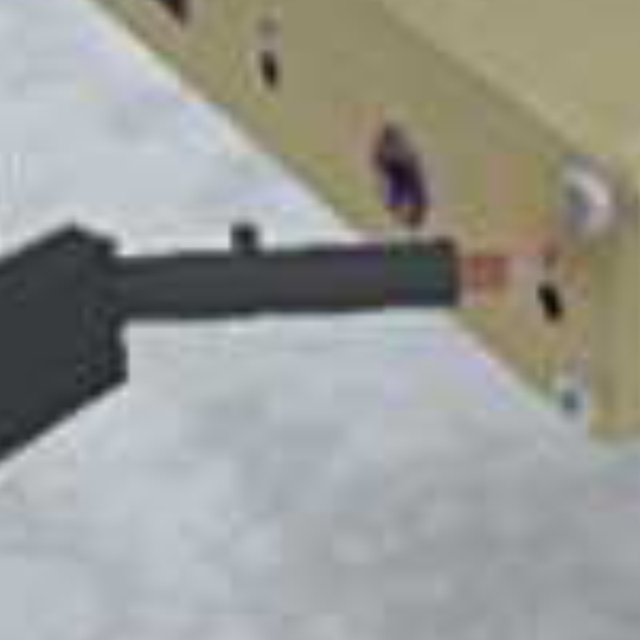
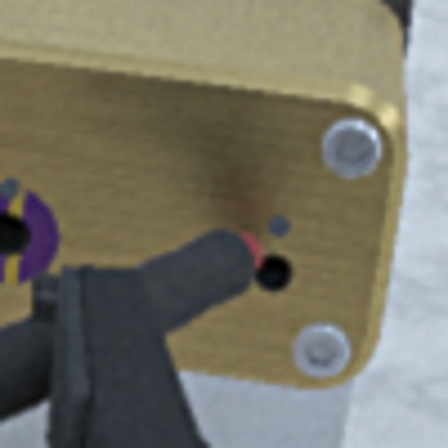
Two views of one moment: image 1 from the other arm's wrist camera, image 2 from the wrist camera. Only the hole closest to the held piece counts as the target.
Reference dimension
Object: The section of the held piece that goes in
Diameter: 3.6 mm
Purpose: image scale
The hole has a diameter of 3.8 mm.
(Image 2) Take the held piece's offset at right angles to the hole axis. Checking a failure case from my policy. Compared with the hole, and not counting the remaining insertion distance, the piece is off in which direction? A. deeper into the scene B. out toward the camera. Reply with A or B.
B
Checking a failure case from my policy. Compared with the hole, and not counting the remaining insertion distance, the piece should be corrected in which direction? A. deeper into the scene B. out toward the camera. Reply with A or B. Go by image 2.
A
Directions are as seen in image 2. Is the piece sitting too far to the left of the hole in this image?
Yes
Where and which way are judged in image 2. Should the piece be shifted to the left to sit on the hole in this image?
No
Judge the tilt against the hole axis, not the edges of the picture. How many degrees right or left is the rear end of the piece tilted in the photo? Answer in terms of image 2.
22° left.
